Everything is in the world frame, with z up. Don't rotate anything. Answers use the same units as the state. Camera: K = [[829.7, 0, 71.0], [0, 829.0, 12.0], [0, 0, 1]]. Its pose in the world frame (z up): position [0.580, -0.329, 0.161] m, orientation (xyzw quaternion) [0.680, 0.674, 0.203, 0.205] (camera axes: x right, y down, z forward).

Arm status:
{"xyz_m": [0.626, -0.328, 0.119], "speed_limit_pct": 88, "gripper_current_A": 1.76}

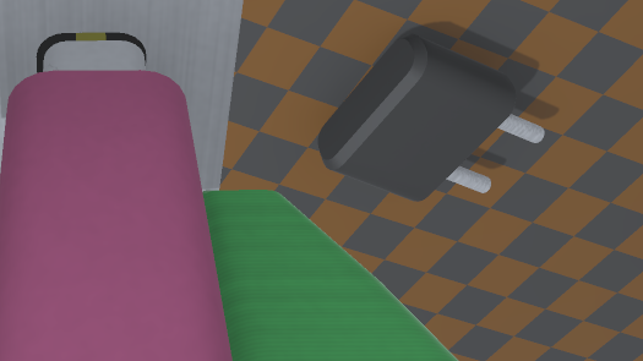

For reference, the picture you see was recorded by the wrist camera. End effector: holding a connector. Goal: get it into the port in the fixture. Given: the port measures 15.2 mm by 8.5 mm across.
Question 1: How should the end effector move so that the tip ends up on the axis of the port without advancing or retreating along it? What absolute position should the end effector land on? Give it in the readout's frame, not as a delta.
[0.626, -0.328, 0.119]
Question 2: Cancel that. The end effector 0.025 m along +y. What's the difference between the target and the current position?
[0.000, 0.025, 0.000]
